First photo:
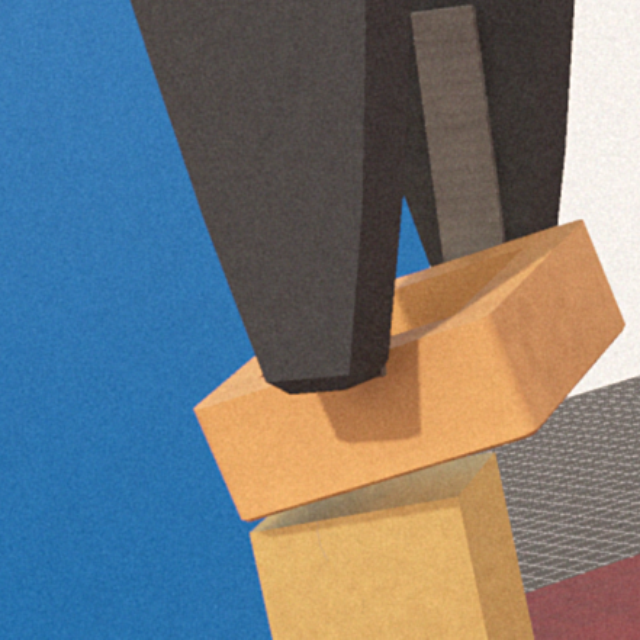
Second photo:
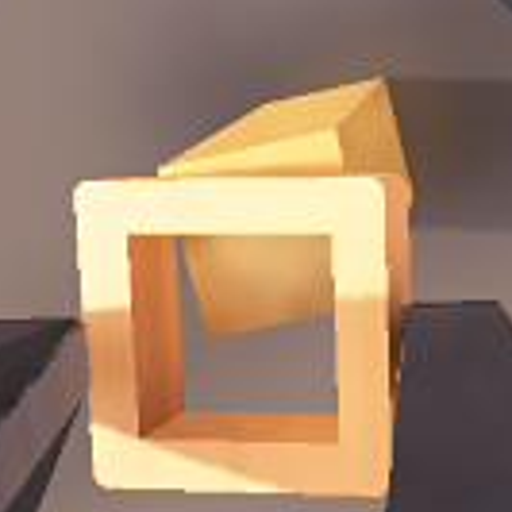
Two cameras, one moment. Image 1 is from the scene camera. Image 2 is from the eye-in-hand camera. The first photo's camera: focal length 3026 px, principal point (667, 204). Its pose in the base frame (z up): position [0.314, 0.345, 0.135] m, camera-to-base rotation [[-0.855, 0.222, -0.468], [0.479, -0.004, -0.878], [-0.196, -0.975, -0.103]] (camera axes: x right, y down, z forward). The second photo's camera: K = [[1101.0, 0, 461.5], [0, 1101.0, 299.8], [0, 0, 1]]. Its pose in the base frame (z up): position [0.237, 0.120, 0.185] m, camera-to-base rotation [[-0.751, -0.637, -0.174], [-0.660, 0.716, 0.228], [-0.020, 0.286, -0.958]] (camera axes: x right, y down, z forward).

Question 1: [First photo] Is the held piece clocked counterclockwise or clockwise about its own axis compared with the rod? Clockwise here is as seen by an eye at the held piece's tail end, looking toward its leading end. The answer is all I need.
clockwise
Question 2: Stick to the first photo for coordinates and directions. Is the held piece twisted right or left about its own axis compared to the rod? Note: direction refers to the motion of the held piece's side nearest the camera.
left
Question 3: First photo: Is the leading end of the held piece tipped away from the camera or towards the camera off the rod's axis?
away
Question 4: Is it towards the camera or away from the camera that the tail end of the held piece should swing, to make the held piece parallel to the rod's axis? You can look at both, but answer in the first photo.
away
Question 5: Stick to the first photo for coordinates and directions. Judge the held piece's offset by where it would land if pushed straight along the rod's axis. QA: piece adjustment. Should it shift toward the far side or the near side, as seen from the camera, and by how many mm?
Far side, 2.1 mm
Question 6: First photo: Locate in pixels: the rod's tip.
(375, 491)
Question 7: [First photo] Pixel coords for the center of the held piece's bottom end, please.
(440, 422)
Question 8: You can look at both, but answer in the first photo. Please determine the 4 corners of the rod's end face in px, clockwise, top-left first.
(249, 533), (300, 485), (494, 451), (457, 496)
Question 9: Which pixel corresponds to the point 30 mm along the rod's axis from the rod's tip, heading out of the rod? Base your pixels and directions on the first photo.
(287, 75)
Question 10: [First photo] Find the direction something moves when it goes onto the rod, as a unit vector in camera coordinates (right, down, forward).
[0.20, 0.98, 0.10]
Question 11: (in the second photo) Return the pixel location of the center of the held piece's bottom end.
(271, 319)
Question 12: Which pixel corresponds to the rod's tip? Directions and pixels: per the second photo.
(270, 236)
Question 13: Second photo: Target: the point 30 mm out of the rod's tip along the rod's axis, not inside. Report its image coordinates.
(170, 360)
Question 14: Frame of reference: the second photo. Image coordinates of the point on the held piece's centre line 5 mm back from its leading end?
(249, 330)
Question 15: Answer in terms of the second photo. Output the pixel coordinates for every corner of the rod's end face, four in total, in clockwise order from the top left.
(158, 168), (334, 129), (379, 302), (209, 338)
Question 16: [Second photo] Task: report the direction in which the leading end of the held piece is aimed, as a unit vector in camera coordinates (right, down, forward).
[0.15, -0.15, 0.98]
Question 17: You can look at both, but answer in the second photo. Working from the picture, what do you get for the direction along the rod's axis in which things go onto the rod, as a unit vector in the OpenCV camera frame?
[0.02, -0.29, 0.96]
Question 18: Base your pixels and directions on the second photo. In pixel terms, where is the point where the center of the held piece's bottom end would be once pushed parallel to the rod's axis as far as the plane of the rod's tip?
(280, 304)
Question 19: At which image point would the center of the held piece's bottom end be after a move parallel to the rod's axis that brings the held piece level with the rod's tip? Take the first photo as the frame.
(452, 479)
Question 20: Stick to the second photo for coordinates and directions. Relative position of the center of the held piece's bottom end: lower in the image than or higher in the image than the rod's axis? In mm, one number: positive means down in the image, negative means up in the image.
5.8
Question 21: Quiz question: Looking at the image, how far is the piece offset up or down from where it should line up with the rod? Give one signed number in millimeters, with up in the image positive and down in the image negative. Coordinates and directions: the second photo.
-5.8 mm
